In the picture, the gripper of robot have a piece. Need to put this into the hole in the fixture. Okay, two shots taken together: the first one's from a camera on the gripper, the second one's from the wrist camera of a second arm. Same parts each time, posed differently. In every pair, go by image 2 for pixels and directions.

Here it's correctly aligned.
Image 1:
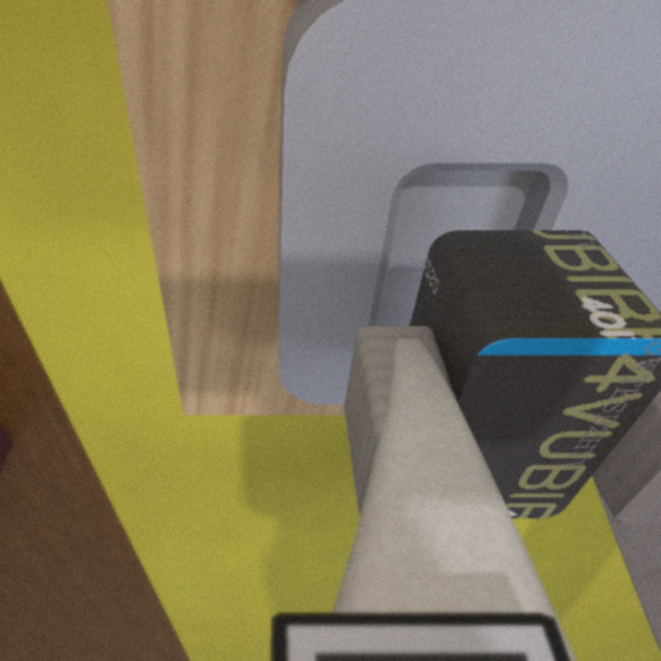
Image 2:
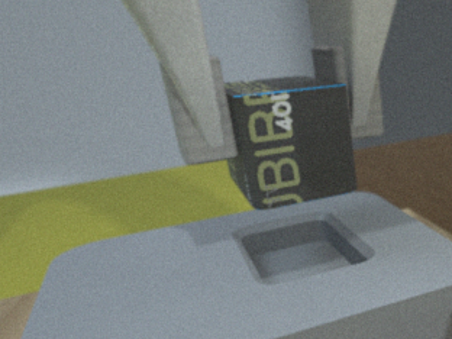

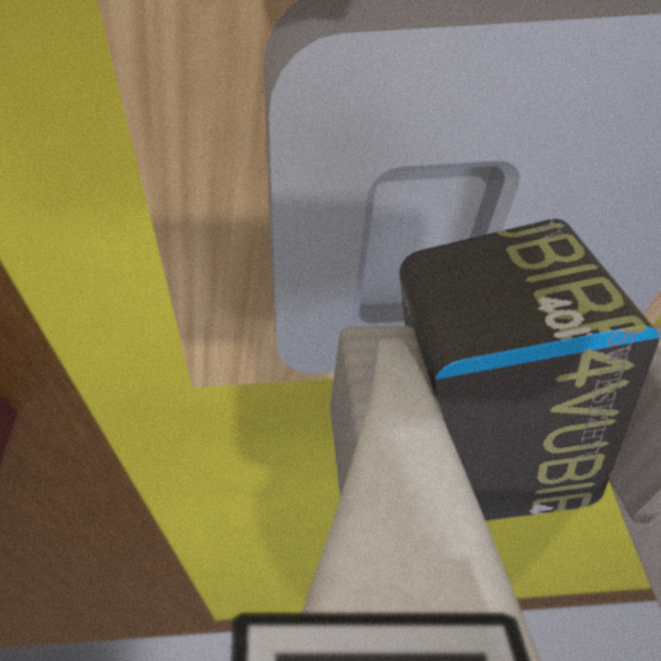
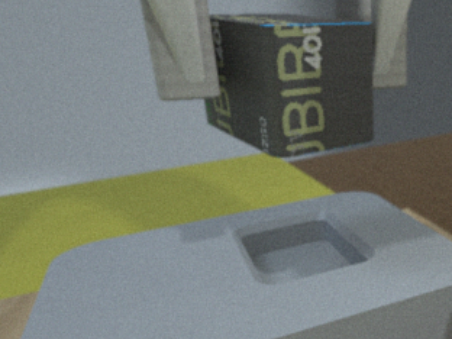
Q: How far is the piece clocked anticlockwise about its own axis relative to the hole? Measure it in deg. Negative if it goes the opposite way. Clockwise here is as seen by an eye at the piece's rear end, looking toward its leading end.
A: 13
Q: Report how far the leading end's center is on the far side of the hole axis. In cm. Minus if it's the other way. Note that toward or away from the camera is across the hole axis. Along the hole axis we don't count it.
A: -0.75

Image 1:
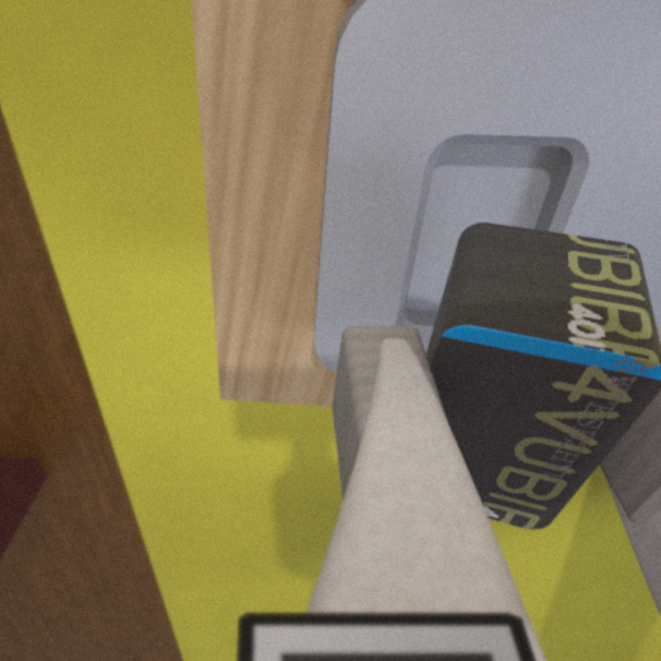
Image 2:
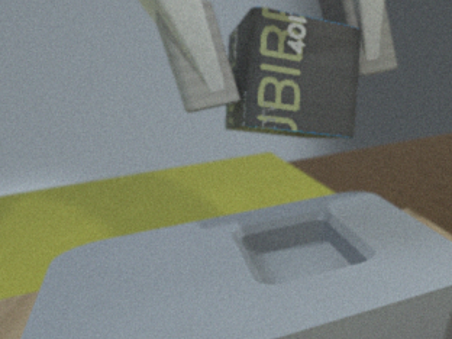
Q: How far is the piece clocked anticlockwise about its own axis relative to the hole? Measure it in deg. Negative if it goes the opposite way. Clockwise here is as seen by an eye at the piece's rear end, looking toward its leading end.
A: 0
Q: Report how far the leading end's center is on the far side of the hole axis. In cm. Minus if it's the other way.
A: 0.25

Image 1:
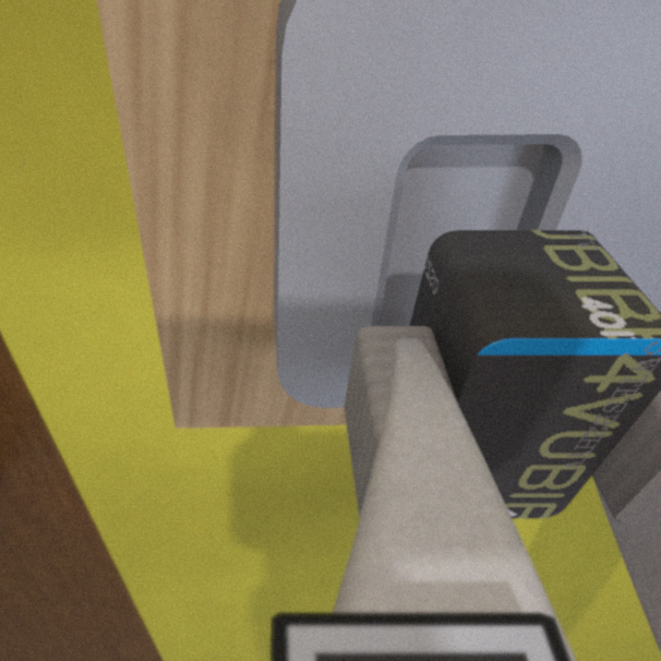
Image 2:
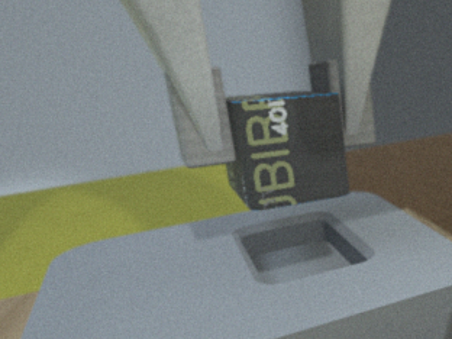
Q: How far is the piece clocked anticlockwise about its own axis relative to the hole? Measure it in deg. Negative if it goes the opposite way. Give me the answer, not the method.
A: 0
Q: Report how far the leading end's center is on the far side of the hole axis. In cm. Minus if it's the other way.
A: 0.55
